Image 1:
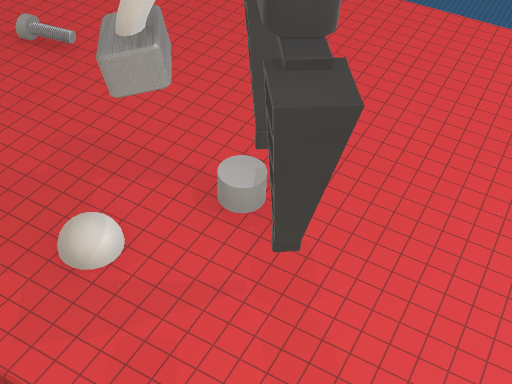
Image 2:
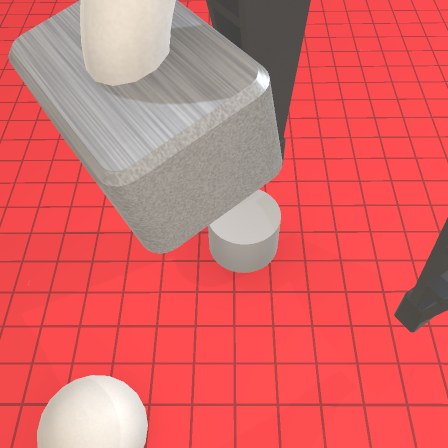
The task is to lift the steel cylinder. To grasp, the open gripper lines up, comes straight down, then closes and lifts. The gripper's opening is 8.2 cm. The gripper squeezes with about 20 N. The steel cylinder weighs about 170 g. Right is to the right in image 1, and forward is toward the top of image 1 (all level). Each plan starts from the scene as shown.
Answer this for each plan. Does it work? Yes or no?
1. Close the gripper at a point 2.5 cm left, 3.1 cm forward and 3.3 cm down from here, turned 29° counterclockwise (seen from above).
Yes
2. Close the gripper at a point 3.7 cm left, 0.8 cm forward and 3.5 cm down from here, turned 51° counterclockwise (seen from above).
No
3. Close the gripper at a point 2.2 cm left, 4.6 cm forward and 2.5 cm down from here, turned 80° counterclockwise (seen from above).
Yes
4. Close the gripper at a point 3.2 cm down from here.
No
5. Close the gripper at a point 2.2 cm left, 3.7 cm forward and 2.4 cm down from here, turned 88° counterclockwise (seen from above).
Yes
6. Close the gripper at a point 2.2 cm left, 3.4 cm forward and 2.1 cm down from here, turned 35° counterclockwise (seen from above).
Yes
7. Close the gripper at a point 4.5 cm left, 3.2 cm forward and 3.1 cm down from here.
No
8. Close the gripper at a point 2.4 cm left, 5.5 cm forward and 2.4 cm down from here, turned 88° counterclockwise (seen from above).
No
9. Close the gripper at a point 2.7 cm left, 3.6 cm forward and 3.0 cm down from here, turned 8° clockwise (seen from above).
Yes
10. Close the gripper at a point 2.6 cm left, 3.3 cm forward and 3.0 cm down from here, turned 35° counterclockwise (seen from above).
Yes
